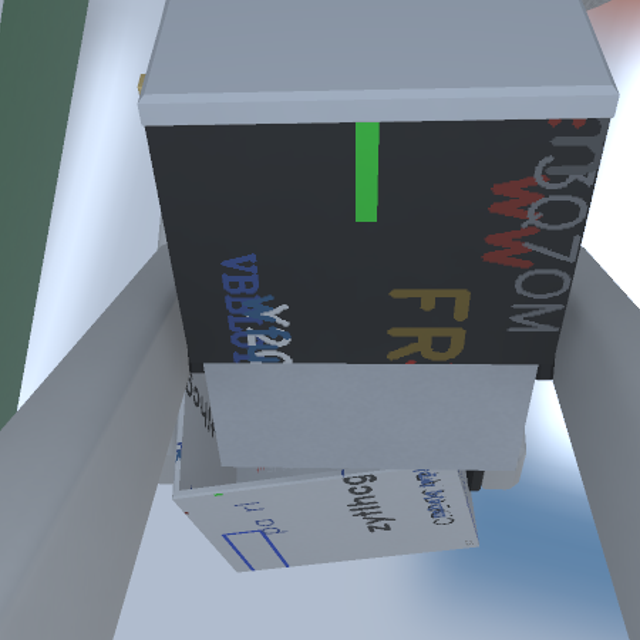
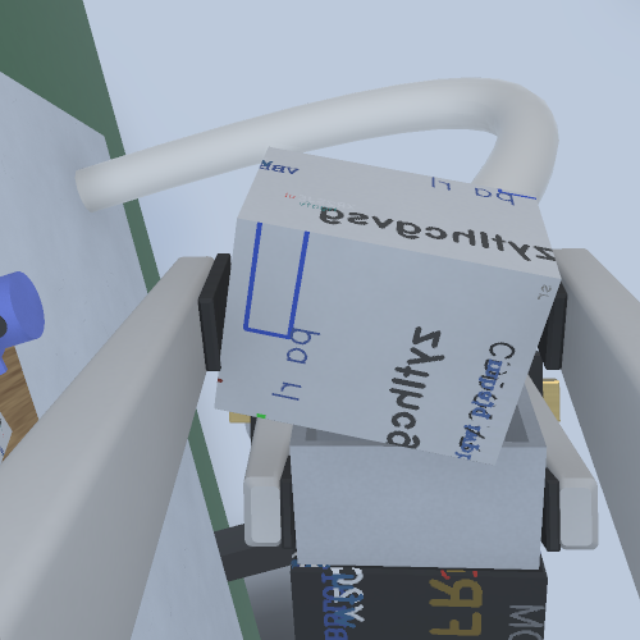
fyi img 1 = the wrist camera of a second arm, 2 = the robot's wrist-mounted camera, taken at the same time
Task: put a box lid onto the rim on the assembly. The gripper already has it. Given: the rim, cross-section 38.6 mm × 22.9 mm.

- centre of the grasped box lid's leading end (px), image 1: (305,400)
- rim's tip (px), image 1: (364,397)
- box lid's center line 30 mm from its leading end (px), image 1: (348,483)
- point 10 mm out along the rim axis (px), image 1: (363,438)
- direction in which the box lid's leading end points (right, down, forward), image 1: [-0.27, -0.63, -0.73]
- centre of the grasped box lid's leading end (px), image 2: (358,384)
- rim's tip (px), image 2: (412,406)
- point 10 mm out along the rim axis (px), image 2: (412,352)
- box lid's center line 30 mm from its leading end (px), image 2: (396,216)
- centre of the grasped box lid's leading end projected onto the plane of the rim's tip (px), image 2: (359,419)
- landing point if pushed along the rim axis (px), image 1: (304,373)

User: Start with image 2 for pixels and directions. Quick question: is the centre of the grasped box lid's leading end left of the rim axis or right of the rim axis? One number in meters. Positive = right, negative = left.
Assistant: -0.0086

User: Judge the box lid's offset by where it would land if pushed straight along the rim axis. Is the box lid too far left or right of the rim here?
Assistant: left

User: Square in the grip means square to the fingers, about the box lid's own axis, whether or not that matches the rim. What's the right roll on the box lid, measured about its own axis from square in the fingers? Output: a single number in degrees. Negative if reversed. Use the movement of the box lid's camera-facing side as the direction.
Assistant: -3

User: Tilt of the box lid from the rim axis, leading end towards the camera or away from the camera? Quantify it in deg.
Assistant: away, 7°

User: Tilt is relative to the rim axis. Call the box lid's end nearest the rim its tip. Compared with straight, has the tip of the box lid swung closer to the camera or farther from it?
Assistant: farther

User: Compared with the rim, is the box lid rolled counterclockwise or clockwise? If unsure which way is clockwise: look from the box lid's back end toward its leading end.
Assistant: clockwise

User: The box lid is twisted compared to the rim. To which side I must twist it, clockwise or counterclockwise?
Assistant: Counterclockwise

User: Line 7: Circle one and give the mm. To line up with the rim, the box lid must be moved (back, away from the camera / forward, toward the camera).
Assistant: Back, away from the camera, 4.2 mm

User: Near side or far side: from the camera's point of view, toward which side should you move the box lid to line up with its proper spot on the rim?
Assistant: Far side

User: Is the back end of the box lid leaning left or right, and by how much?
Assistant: Right, 12°

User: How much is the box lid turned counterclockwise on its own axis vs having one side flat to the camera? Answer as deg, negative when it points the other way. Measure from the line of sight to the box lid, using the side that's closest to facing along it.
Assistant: +4

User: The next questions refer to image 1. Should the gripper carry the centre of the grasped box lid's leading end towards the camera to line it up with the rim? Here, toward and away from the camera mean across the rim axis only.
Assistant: yes

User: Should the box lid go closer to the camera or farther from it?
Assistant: Closer

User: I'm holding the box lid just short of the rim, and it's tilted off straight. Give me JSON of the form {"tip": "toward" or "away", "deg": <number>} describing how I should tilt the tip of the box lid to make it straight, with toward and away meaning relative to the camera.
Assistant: {"tip": "away", "deg": 7}
